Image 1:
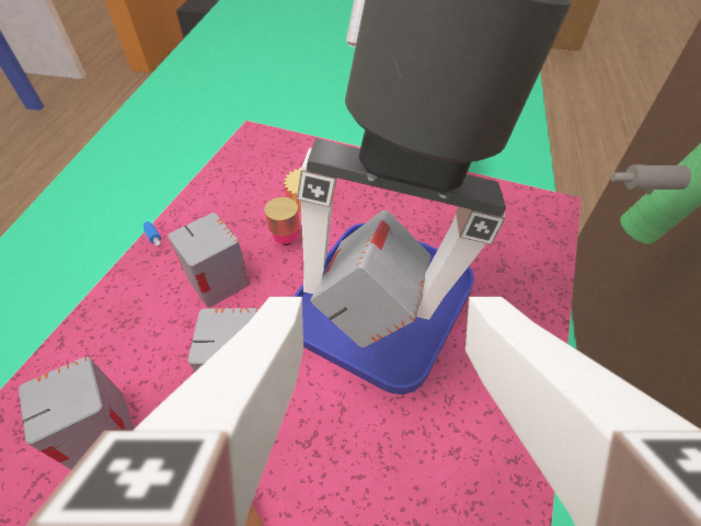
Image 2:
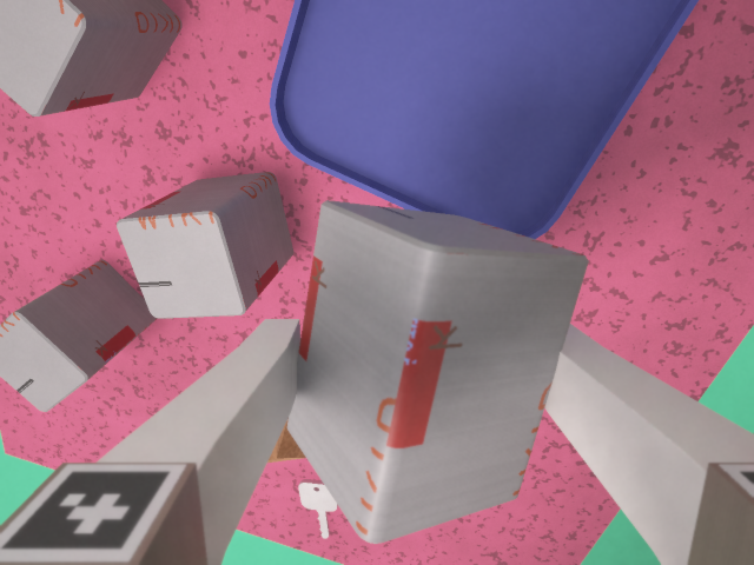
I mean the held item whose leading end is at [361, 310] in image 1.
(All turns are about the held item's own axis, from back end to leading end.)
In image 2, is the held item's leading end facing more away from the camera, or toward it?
Away

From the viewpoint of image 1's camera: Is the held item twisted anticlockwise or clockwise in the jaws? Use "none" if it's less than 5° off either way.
Clockwise
